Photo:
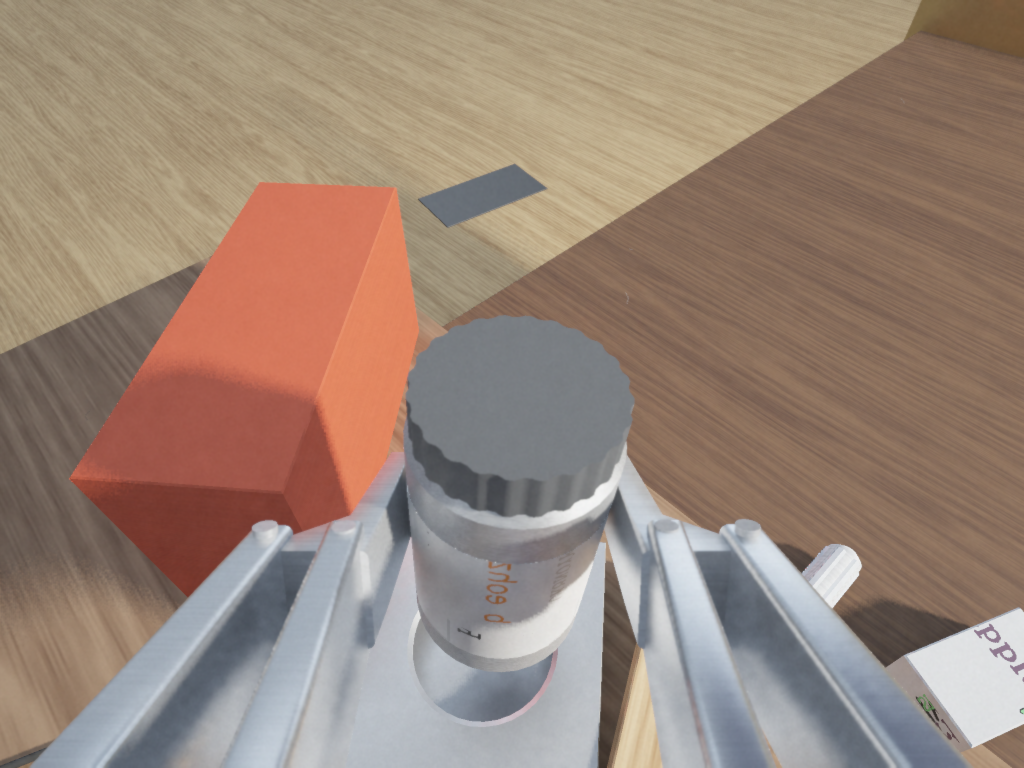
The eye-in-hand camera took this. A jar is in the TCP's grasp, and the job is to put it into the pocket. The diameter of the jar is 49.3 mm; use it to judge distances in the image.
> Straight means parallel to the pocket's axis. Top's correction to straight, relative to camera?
3° toward the camera.
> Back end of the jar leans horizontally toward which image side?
Right
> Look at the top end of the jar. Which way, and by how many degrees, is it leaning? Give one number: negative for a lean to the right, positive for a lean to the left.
-4°
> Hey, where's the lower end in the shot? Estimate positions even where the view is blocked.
(497, 591)
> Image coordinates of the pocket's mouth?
(482, 642)
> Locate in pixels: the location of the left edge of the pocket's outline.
(412, 649)
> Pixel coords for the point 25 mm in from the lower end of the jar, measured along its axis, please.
(502, 549)
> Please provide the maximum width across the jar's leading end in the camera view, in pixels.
147
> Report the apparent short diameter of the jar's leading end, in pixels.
139
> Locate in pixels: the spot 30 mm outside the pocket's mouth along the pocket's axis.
(479, 611)
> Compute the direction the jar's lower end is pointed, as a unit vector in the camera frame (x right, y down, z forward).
[-0.06, 0.71, 0.70]
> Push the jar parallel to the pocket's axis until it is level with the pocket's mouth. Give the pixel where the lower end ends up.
(500, 641)
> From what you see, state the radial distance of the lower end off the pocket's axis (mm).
6.2
